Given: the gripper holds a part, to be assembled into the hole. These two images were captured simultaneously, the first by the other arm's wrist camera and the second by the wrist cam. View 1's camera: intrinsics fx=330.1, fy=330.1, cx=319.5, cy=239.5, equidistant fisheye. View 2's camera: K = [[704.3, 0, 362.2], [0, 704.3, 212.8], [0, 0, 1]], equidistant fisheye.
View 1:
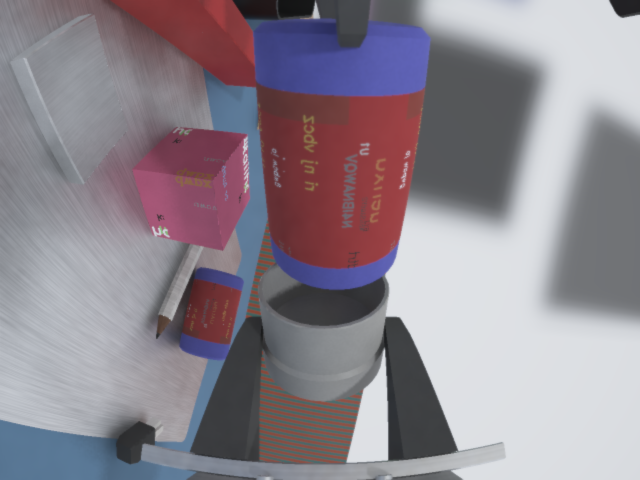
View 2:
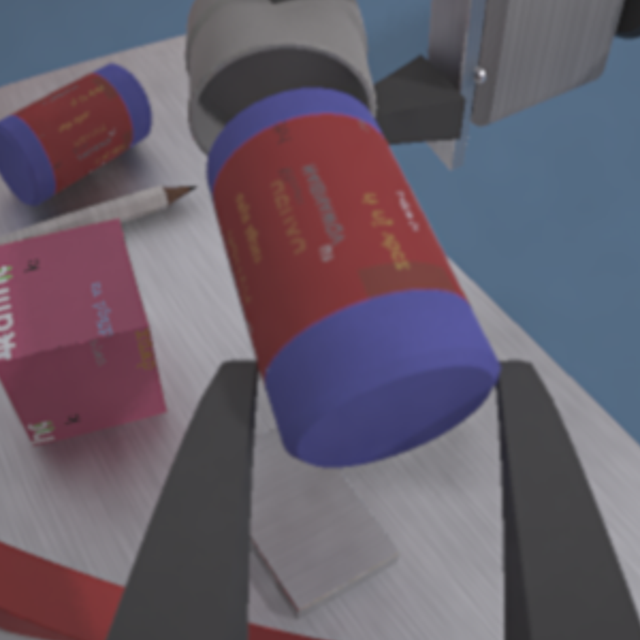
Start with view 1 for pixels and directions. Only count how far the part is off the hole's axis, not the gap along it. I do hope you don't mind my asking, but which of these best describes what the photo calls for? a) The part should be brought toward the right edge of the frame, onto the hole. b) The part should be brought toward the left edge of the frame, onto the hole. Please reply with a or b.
b
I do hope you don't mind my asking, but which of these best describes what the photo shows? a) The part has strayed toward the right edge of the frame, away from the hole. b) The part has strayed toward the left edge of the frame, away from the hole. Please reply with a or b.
a
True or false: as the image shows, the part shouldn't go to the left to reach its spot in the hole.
False
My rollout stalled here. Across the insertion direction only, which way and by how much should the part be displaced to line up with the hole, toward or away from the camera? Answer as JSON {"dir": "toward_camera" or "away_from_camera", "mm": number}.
{"dir": "away_from_camera", "mm": 1.1}
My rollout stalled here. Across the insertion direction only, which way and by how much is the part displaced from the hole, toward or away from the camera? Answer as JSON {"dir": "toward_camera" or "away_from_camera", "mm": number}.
{"dir": "toward_camera", "mm": 1.1}
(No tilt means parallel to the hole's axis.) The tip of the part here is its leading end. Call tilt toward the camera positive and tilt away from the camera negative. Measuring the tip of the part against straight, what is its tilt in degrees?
-11°
